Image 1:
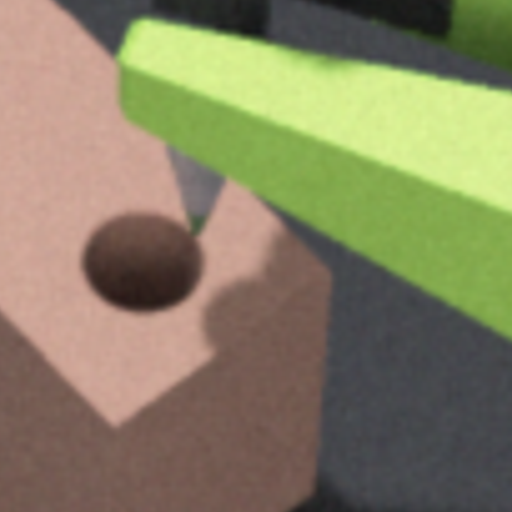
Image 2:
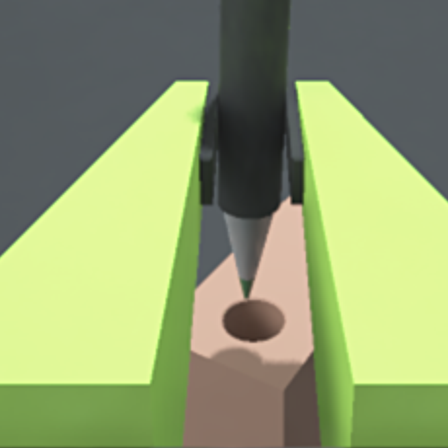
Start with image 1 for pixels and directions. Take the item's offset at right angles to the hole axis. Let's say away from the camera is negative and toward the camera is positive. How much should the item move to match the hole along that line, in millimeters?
-3.6 mm

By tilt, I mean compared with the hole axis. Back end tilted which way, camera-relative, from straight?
Away from the camera.

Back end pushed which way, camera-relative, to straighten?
Toward the camera.

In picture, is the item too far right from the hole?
Yes
